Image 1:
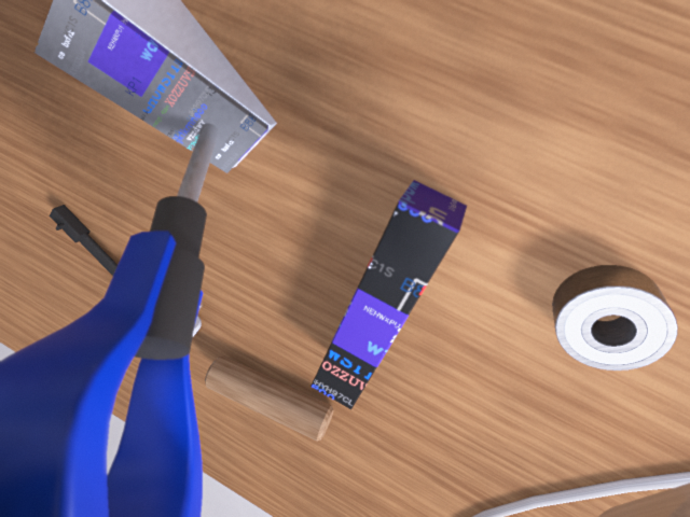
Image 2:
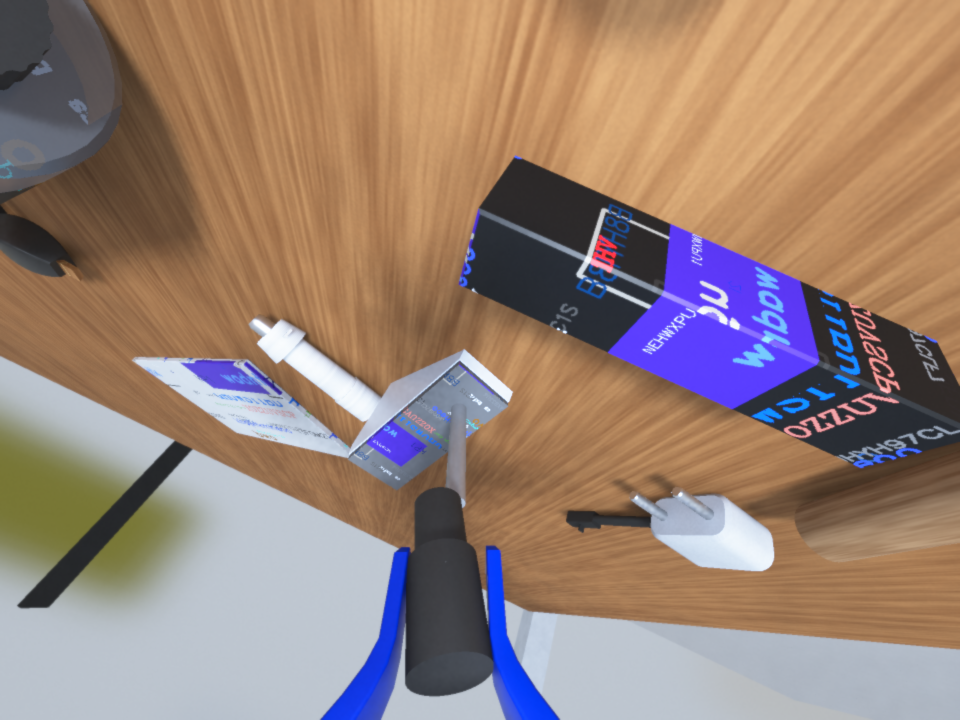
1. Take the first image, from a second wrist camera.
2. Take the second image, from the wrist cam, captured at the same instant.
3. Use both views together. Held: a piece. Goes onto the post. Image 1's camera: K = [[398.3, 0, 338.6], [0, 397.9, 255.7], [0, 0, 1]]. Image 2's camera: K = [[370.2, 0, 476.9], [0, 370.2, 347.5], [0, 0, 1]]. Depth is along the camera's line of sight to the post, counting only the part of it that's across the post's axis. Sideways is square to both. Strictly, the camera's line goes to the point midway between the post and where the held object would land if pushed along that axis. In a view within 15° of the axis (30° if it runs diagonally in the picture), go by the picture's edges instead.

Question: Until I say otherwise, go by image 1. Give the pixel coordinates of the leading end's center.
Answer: (182, 210)

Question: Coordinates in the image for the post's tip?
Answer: (180, 218)

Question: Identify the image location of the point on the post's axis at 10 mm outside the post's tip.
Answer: (171, 246)

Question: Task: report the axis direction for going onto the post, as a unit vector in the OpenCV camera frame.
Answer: [-0.01, -0.78, 0.63]

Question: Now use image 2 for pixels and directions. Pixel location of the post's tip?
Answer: (454, 503)

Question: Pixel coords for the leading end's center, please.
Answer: (437, 502)

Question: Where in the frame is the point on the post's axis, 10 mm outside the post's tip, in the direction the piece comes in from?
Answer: (453, 537)

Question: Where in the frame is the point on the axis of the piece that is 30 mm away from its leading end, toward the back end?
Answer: (447, 631)

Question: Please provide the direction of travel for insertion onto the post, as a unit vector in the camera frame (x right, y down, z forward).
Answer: [-0.02, -0.48, 0.88]

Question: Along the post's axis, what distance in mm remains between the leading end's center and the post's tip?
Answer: 2 mm

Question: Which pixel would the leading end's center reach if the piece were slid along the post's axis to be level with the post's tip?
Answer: (438, 497)

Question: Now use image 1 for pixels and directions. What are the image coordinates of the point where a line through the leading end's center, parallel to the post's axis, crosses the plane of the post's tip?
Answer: (183, 206)

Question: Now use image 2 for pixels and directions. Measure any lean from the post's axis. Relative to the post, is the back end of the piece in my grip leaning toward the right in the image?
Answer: Yes

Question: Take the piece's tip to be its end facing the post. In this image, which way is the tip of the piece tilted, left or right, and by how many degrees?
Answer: Left, 8 degrees

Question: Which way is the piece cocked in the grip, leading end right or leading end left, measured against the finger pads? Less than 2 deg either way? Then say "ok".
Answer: left

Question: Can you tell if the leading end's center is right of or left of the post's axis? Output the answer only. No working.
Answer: left

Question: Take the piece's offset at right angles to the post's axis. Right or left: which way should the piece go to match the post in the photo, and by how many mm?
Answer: Right, 5 mm

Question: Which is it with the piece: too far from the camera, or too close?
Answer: Too close to the camera, 2 mm.

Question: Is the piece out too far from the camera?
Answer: No

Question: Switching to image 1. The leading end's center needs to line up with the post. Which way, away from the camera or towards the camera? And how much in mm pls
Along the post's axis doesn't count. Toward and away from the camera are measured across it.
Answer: away, 5 mm
